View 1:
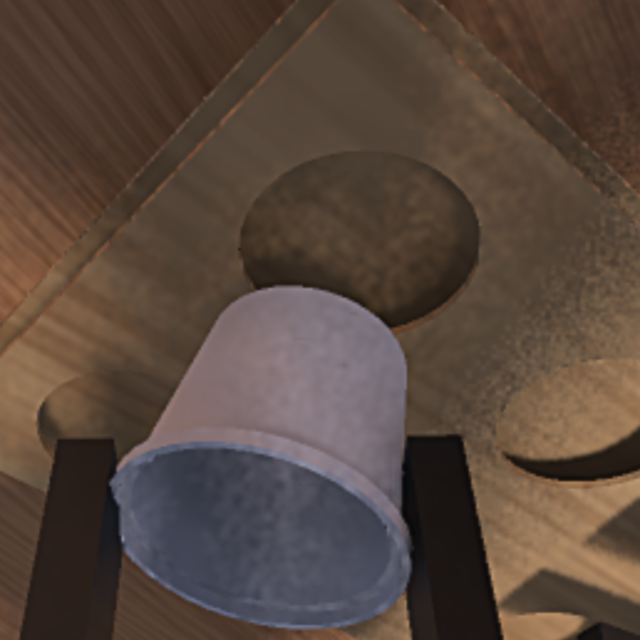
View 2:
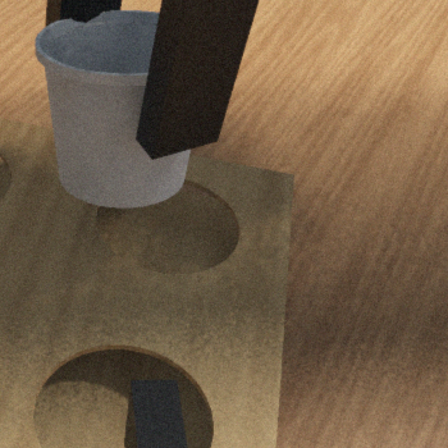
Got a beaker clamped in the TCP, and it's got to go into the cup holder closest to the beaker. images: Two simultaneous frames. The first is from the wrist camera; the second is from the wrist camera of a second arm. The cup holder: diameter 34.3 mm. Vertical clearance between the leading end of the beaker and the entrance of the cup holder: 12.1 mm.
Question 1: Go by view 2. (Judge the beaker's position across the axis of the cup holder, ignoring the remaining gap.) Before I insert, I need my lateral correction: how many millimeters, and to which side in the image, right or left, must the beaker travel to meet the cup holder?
12.4 mm, right
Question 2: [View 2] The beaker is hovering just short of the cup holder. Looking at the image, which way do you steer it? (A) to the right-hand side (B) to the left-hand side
A
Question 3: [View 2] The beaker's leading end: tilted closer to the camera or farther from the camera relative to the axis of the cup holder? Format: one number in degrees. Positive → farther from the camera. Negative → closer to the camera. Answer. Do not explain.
-9
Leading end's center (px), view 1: (307, 363)
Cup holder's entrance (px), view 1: (359, 253)
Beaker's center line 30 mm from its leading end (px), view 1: (255, 540)
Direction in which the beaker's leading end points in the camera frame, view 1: [0.22, -0.68, 0.70]
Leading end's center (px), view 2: (121, 175)
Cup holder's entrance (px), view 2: (167, 221)
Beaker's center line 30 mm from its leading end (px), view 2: (125, 43)
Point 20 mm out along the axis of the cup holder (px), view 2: (182, 154)
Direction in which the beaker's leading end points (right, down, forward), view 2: [0.02, 0.78, 0.63]
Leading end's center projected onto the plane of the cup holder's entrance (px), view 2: (116, 215)
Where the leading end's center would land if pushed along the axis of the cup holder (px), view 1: (308, 305)
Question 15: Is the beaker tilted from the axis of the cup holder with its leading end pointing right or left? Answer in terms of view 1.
Right
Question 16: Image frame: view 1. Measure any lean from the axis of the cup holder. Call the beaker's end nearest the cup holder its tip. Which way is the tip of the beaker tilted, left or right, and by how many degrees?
Right, 11 degrees
